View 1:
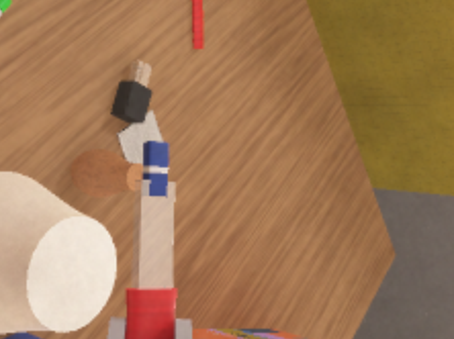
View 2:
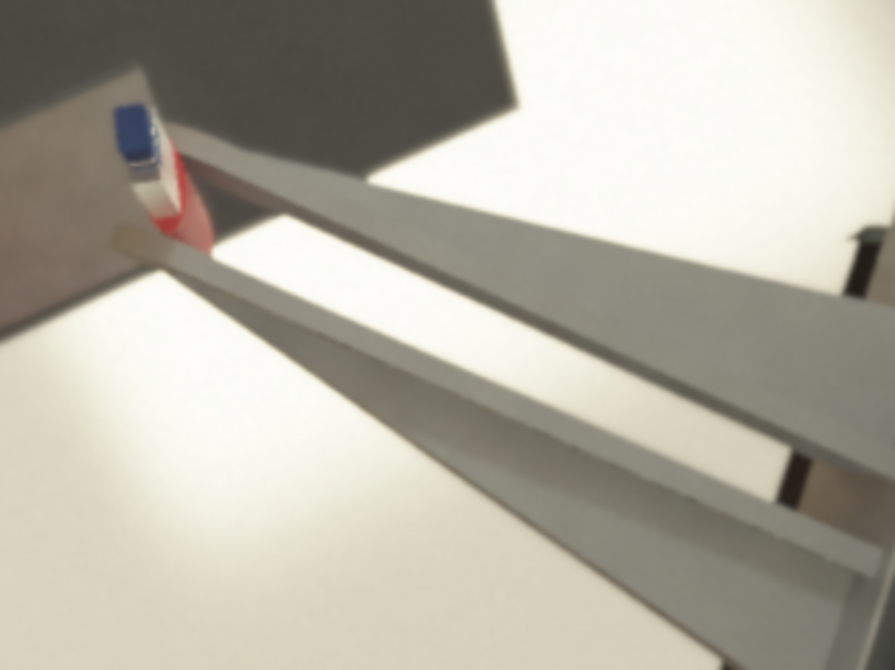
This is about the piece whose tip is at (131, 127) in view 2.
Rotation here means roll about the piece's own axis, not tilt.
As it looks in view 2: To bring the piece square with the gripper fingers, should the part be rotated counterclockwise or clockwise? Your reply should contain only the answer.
Clockwise

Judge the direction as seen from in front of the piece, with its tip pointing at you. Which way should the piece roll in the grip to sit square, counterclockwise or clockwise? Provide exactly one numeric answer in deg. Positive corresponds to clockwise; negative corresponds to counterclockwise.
28

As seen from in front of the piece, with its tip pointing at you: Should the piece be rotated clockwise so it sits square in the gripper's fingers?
Yes

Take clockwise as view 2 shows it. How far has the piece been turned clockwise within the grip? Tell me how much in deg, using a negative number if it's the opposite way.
-28
